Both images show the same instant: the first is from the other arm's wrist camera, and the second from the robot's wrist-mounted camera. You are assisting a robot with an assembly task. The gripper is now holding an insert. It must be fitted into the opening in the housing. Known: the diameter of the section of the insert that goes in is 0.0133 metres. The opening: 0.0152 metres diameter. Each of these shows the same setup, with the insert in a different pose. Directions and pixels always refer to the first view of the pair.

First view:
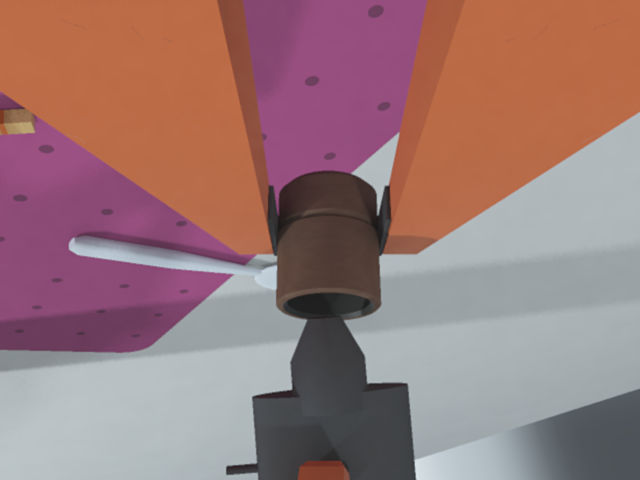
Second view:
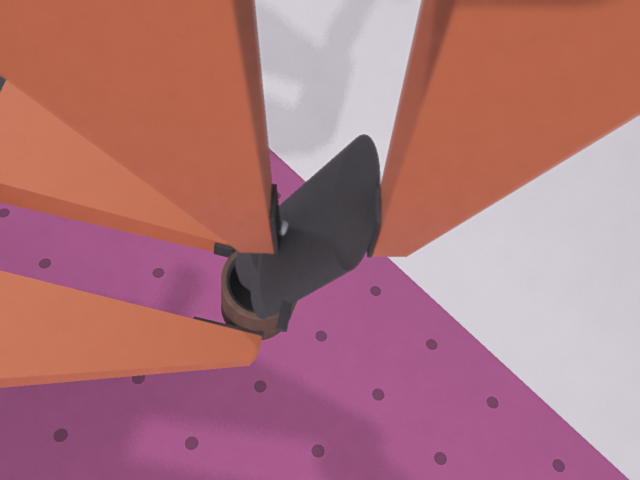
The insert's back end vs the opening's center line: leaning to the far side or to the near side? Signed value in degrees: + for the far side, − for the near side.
20
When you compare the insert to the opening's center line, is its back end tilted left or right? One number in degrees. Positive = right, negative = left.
4
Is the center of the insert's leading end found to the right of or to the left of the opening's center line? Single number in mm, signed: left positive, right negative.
1

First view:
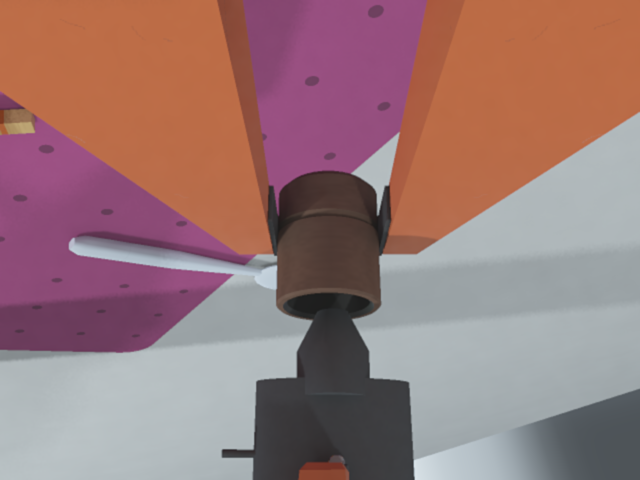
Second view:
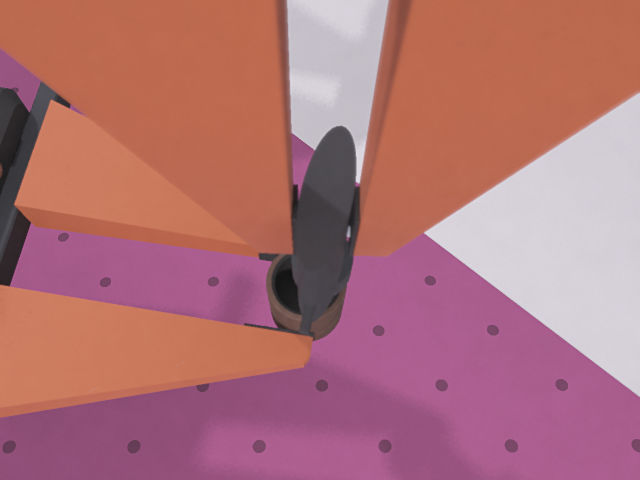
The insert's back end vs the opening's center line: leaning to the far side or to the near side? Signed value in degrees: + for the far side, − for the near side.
0
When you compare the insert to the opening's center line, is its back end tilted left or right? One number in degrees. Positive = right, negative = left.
0
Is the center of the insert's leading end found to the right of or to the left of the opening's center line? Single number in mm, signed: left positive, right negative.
-1

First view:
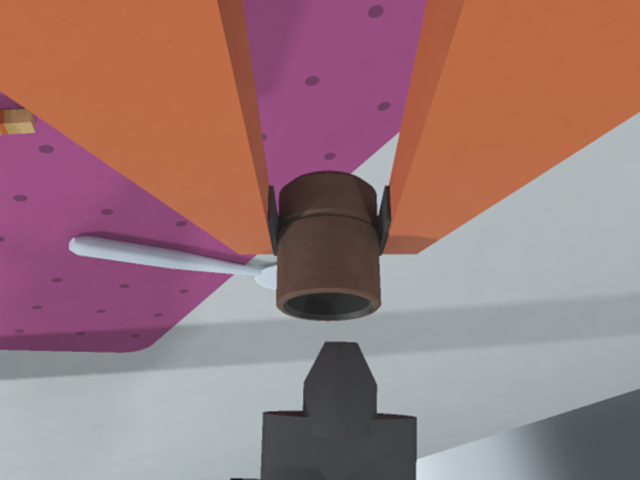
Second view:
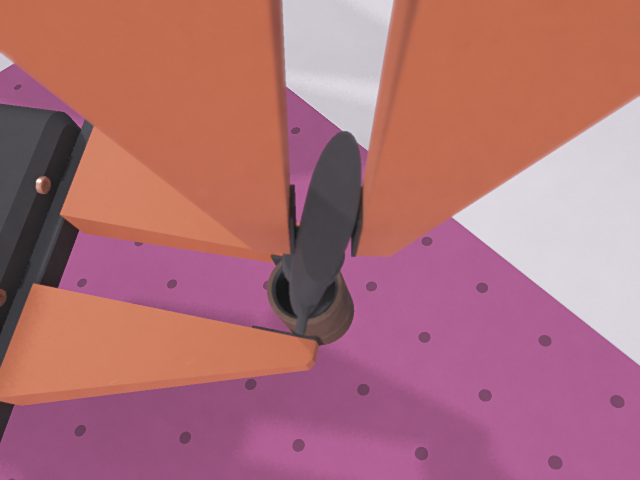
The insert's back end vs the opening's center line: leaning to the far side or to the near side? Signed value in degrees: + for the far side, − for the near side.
16
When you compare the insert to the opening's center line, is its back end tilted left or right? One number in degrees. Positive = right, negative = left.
-2
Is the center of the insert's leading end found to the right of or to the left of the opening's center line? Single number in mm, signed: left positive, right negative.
-2

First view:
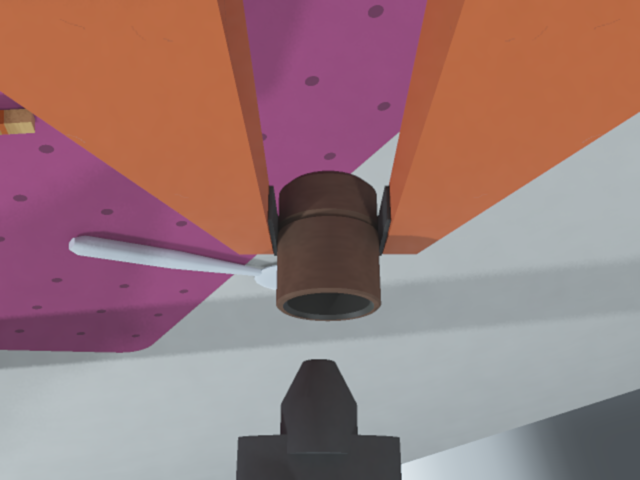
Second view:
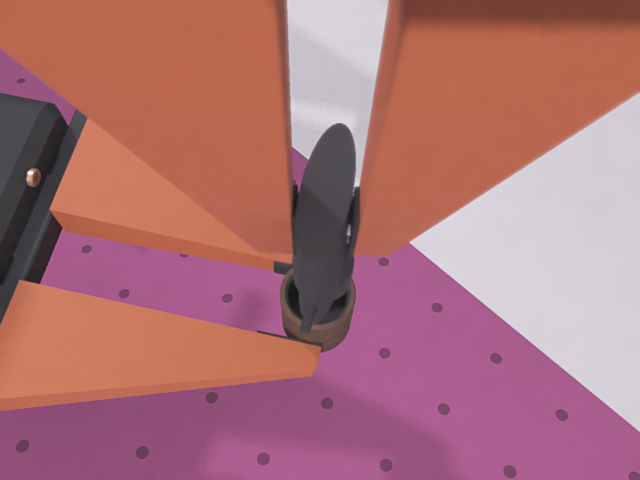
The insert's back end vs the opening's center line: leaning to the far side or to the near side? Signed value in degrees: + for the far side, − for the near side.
0
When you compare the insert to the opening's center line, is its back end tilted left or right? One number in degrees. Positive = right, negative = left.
0
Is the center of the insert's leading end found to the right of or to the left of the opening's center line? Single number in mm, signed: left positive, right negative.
2

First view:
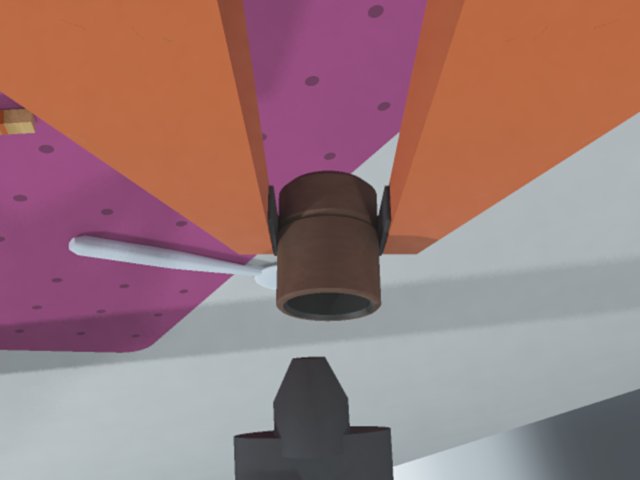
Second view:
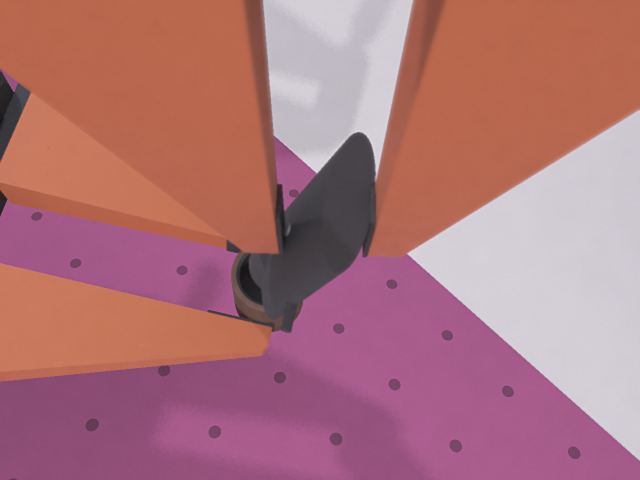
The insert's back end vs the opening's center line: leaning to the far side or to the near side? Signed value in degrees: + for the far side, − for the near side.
17
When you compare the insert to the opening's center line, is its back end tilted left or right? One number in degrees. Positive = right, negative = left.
3
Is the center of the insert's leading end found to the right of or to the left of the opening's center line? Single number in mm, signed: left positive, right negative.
4

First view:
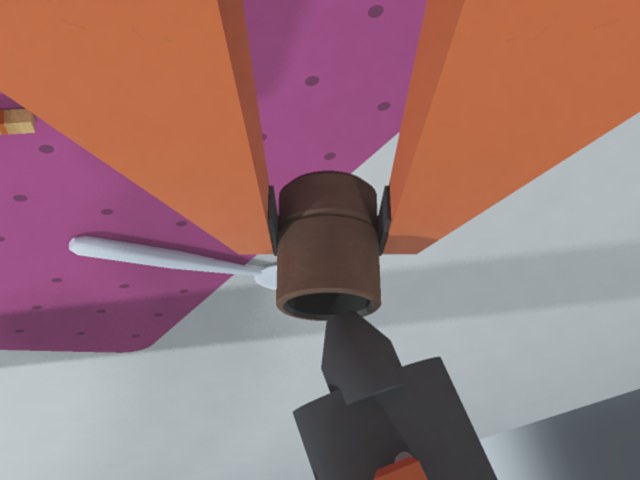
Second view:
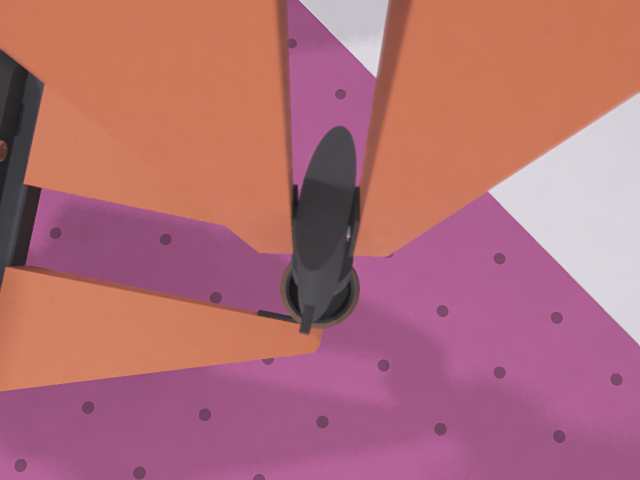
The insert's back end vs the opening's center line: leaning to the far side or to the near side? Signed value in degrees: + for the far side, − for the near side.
-4
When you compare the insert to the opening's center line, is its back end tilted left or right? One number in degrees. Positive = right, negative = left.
20
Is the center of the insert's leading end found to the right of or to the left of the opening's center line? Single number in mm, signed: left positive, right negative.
-2
